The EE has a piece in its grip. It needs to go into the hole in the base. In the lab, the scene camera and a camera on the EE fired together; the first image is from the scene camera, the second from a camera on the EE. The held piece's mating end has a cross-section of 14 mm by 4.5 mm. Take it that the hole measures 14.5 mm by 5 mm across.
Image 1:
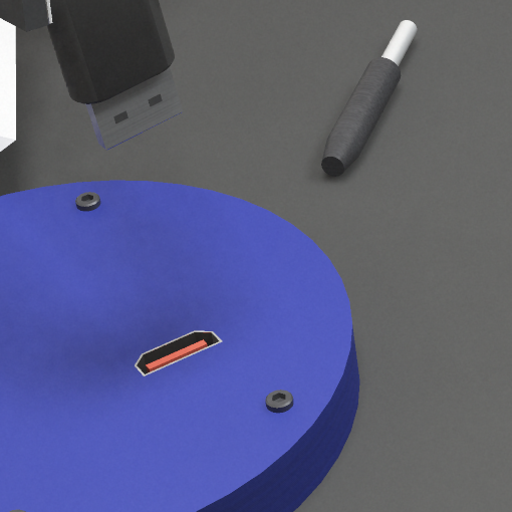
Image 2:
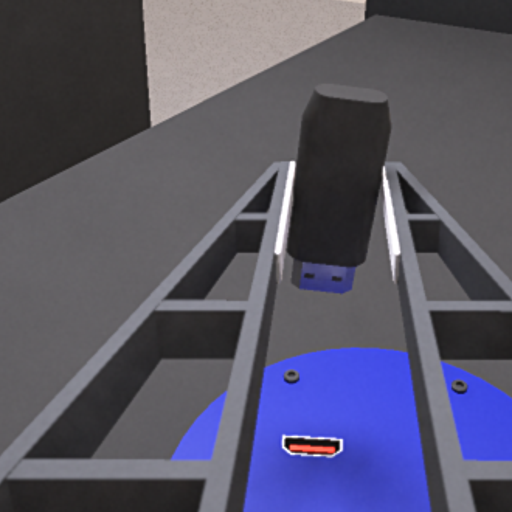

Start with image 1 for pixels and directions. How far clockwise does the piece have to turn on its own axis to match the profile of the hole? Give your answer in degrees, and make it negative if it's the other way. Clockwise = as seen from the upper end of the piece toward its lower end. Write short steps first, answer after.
Across its lower end, its midline runs from (100, 146) to (176, 107)
Matched to the hole, that would run from (100, 145) to (177, 108)
So it's rolled about 1° counterclockwise
=> 1
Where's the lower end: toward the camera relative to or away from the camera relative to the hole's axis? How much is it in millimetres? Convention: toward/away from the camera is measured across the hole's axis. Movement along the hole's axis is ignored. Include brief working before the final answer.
Image 1: lower end at (138, 126), hole at (175, 350)
Image 2: lower end at (321, 285), hole at (312, 446)
Let g be the gap along the axis, d the offset away from image 1's camera, and s the offset to the right in image 1
s ≈ 1.0 mm
In image 1 it looks 35.7 mm out along the axis: 0.79 g + 0.61 d = 35.7
In image 2 it looks 33.7 mm out along the axis: 0.67 g - 0.69 d + 0.28 s = 33.7
Solving: g = 47.2 mm, d = -2.6 mm
=> Toward, 2.6 mm
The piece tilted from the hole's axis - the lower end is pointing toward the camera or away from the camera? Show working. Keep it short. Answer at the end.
If it were straight, the piece would be seen about 58° from end-on
It's seen about 61° from end-on
Its upper end leans 61 - 58 = 3° away from the camera, so its lower end points toward the camera
=> Toward
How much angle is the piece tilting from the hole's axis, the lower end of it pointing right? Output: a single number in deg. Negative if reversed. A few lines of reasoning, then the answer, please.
Lower end at (138, 126)
20 mm back along its center line: (103, 16)
If it were straight, that would be at (117, 16)
The difference has a component of 13.7 px left
At about 6.6 px/mm, that's 13.7 / 6.6 = 2.1 mm
Its upper end leans asin(2.1 / 20) = 6° that way, so its lower end points right
=> 6
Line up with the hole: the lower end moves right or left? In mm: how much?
Left, 1.0 mm
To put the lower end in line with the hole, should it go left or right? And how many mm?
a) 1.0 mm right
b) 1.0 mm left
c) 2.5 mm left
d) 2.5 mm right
b
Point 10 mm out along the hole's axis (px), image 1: (166, 304)
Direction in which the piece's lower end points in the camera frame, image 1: [0.21, 0.77, 0.60]
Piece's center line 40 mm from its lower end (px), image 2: (345, 129)
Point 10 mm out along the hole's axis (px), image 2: (313, 417)
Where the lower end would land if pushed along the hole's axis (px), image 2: (313, 436)
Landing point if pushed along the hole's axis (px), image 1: (183, 359)
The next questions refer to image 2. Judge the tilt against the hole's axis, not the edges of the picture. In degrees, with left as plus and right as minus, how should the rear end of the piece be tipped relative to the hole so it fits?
+5°
